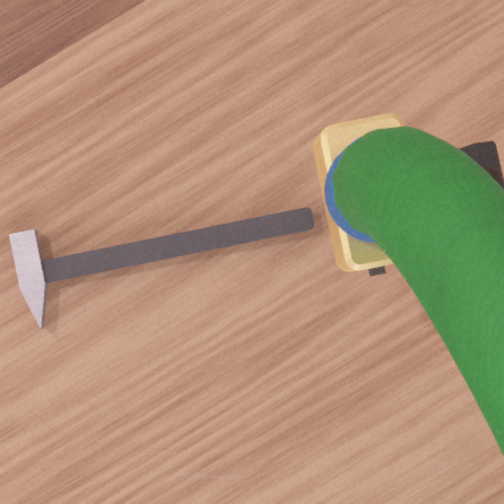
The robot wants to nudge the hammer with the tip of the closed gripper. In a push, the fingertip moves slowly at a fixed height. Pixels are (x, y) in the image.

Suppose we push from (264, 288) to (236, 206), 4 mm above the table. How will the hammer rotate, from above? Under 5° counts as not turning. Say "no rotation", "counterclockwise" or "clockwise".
counterclockwise

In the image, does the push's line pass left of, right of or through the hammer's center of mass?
Right of it
